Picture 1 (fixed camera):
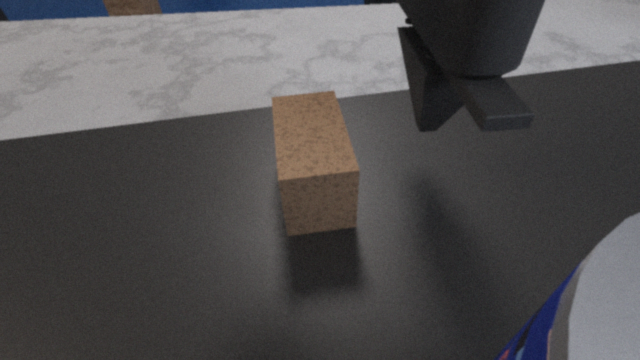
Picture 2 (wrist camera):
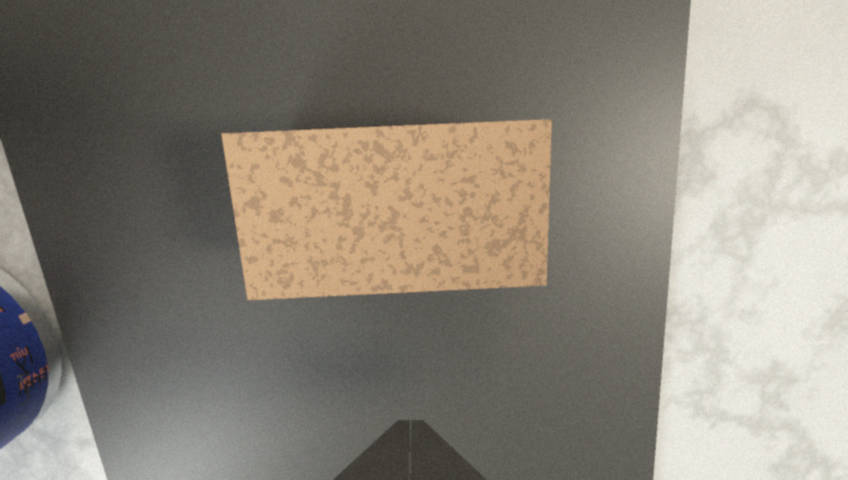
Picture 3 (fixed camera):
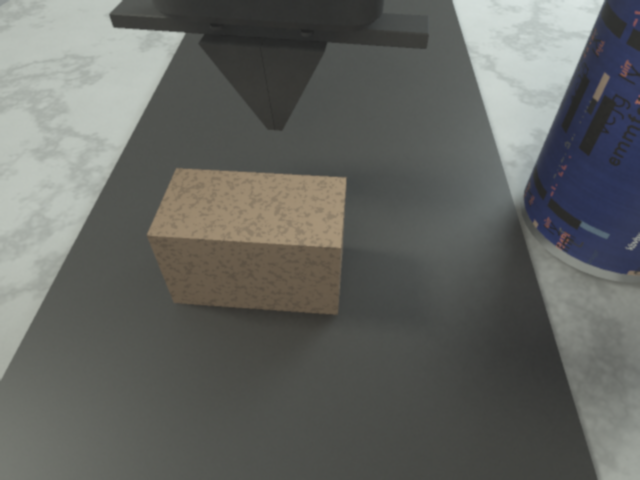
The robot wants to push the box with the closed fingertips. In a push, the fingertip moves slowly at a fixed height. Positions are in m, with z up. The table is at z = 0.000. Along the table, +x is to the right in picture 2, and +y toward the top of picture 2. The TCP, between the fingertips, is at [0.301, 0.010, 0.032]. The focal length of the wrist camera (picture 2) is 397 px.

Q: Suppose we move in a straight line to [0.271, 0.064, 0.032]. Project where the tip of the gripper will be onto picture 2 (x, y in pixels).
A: [281, 241]

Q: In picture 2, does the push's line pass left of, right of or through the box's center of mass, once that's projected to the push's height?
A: Left of it

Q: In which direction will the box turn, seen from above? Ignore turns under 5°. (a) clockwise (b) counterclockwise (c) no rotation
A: a
